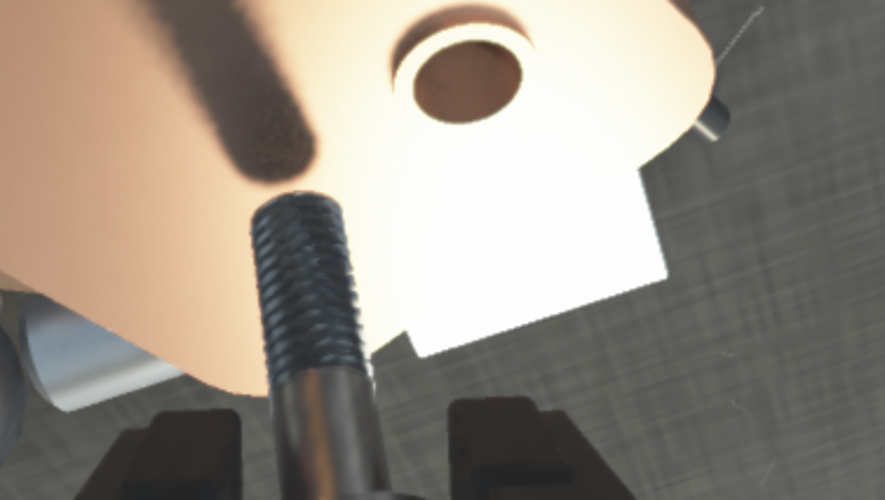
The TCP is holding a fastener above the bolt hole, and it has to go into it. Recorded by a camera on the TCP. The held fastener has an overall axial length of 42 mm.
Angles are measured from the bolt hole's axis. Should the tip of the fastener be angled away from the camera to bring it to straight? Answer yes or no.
yes

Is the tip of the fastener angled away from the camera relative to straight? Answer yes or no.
no

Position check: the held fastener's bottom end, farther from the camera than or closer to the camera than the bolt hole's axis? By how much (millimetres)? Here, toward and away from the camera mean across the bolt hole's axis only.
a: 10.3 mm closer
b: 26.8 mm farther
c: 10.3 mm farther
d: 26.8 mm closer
c

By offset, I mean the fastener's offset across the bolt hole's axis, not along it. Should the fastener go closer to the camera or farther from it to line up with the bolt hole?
Closer

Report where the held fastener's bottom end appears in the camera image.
[296, 217]

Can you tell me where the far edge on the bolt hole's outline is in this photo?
[474, 123]

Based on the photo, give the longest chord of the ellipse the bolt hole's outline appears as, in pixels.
114

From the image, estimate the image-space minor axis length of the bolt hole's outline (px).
83

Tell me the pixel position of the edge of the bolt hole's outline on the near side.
[460, 40]

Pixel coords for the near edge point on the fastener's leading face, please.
[288, 190]

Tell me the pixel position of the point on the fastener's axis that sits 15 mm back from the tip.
[315, 348]

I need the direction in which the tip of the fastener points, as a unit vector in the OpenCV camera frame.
[-0.16, -0.68, 0.71]

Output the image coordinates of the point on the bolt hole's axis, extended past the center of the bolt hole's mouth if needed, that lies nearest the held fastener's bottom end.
[473, 102]

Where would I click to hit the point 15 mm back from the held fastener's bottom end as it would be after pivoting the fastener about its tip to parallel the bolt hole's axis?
[313, 335]

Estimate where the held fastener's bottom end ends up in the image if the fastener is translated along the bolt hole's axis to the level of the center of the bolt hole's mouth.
[293, 197]
